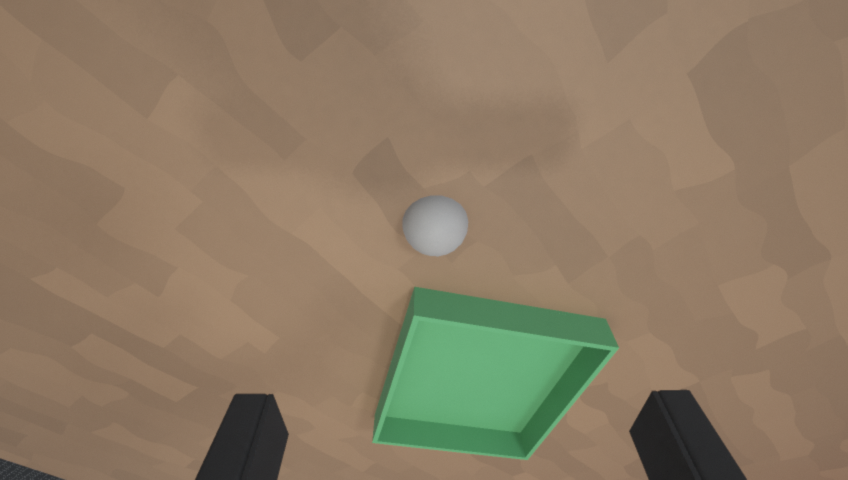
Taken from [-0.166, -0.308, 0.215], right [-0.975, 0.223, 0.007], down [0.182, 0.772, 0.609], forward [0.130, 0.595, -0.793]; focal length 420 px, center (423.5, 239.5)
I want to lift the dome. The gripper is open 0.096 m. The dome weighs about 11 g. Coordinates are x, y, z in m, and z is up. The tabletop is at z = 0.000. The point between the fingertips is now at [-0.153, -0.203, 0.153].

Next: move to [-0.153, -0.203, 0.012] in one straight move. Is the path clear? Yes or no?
Yes
